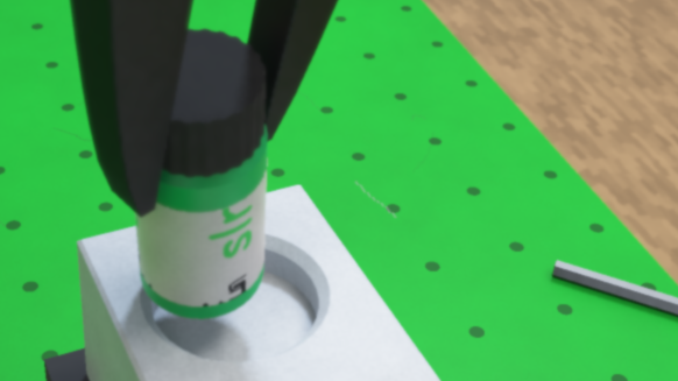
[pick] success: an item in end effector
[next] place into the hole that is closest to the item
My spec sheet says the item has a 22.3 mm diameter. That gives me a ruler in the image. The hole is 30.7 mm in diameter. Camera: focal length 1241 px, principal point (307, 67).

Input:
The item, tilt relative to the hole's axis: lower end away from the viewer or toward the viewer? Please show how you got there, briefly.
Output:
Lower end at (202, 274)
30 mm back along its center line: (199, 162)
If it were straight, that would be at (201, 140)
The difference has a component of 19.3 px toward the viewer
At about 3.61 px/mm, that's 19.3 / 3.61 = 5.3 mm
Its back end leans asin(5.3 / 30) = 10° that way, so its lower end points away from the viewer
So: Away

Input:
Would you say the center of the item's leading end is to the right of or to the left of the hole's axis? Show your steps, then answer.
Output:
Lower end at (202, 274), hole at (235, 292)
Gap along the axis ≈ 4.0 mm
Pushed straight in, it lands at (202, 290)
Its miss has a component of 33.5 px to the left
Scale that way ≈ 5.49 px/mm
Offset = 33.5 / 5.49 = 6.1 mm
So: Left

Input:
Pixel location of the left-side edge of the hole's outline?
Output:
(151, 293)

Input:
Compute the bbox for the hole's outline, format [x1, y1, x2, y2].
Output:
[151, 237, 319, 354]

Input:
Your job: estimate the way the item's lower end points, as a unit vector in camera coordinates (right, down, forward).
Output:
[-0.04, 0.73, 0.68]

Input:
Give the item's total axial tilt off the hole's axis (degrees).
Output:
10
